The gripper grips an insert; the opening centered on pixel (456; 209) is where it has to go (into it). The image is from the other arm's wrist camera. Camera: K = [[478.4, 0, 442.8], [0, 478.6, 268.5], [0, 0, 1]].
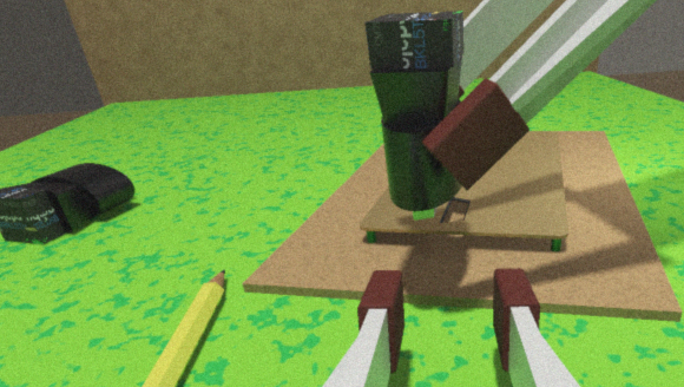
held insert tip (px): (429, 205)
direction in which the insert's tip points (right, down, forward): [0.05, 0.84, 0.53]
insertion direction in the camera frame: [0.04, 0.86, 0.50]
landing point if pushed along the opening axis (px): (433, 258)

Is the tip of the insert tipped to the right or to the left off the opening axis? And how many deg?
0°

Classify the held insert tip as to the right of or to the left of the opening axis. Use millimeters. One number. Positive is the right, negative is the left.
-12.8

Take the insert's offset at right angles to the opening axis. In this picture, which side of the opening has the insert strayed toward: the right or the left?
It has strayed toward the left.

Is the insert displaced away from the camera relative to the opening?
No

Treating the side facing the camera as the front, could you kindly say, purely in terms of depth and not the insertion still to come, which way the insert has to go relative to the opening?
Toward the back

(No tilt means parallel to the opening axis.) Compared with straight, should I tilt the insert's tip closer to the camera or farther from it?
Closer to the camera.

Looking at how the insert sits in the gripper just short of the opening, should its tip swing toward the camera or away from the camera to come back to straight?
Its tip should swing 2° toward the camera.

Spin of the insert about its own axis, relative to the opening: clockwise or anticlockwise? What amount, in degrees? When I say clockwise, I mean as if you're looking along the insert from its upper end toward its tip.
anticlockwise, 1°
